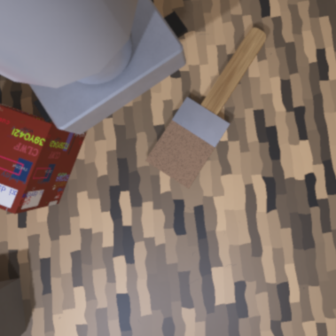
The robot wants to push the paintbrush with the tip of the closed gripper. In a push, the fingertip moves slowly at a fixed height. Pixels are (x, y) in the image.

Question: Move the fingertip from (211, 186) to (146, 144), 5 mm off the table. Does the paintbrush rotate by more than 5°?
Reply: Yes
